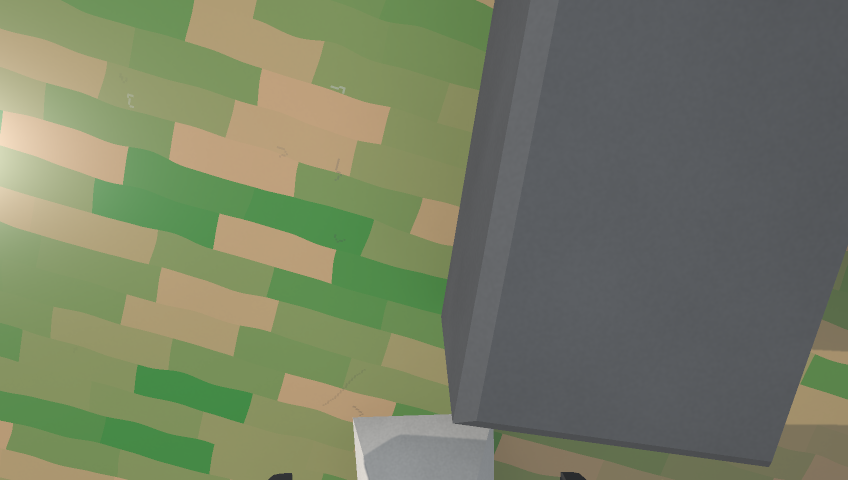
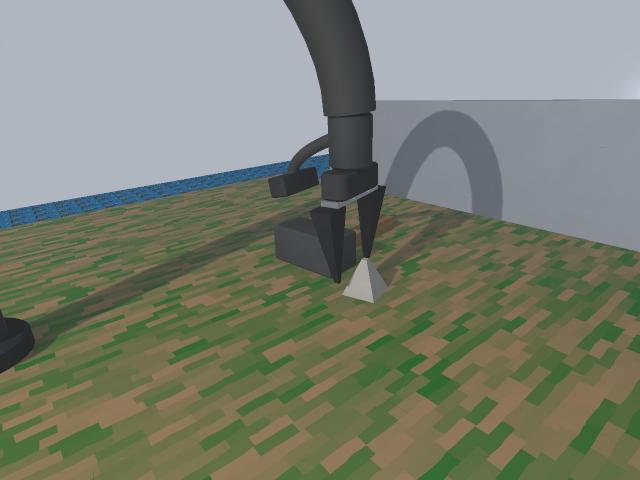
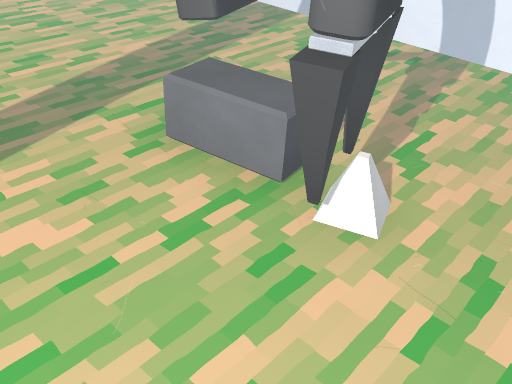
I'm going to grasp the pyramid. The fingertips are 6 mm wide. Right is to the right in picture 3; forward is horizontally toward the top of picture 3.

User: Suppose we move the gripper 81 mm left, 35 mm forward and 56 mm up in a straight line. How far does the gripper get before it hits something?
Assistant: About 30 mm
